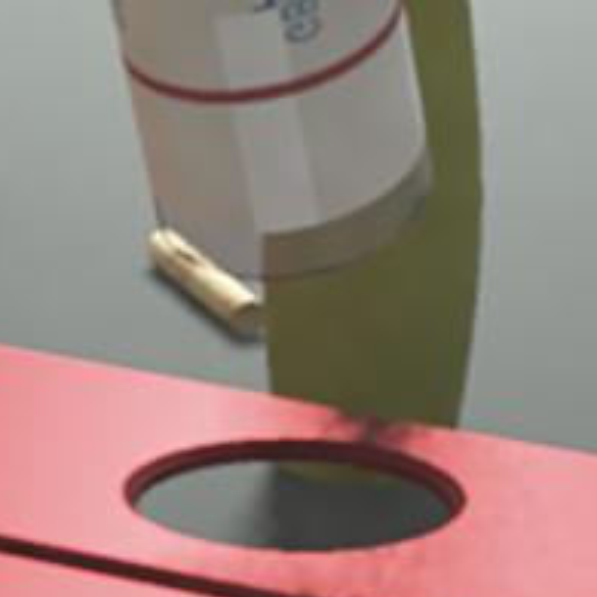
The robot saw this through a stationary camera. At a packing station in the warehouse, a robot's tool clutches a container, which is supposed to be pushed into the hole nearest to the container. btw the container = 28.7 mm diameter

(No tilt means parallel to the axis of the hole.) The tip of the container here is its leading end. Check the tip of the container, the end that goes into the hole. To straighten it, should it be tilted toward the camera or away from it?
Toward the camera

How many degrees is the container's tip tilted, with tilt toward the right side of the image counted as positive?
11°

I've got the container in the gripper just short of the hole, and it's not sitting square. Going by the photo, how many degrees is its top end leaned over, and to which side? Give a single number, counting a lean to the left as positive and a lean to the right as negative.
11°

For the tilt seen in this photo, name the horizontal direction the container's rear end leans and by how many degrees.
Left, 11°

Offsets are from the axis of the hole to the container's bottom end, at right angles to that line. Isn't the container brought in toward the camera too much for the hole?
No
